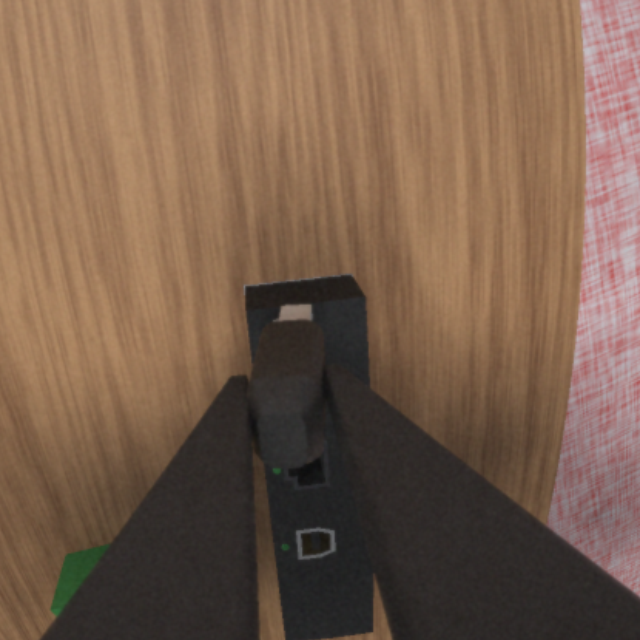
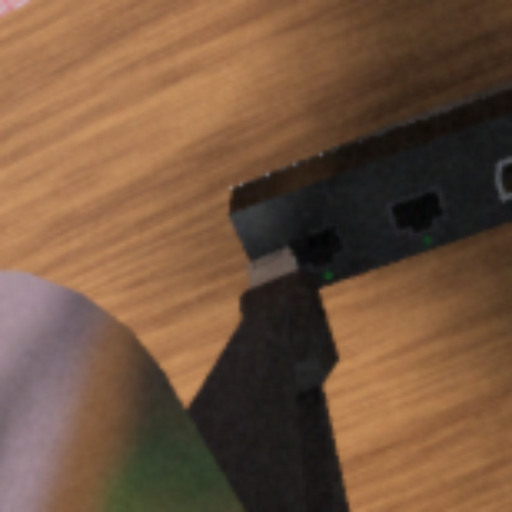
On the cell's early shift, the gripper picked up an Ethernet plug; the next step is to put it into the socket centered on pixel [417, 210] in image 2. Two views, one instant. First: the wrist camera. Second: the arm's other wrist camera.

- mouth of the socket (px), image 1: (310, 465)
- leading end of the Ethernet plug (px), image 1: (298, 327)
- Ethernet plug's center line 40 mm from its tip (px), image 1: (284, 428)
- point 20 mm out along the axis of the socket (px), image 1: (319, 513)
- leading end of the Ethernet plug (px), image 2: (272, 264)
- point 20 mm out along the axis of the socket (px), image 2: (432, 243)
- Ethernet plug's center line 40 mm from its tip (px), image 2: (295, 366)
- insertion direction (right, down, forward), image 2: [-0.02, -0.50, 0.87]
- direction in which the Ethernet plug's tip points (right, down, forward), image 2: [-0.14, -0.59, 0.79]
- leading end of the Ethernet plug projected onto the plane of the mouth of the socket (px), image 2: (272, 262)
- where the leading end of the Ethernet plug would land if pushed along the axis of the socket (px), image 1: (298, 326)

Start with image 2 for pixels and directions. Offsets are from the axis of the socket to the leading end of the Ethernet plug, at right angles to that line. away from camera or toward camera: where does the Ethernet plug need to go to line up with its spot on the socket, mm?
toward camera, 5.7 mm

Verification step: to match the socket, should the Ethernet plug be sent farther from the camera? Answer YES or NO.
NO

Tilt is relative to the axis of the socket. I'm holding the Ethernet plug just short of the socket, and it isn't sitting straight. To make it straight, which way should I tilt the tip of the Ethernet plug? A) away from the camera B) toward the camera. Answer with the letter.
A

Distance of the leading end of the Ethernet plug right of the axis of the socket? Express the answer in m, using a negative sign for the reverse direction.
-0.0382

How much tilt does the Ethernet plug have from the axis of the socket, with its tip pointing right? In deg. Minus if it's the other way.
-5

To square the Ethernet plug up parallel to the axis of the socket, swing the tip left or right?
right

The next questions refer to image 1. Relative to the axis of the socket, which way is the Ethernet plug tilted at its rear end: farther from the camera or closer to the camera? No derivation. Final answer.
farther

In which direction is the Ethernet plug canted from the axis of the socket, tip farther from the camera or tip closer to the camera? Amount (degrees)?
closer, 3°
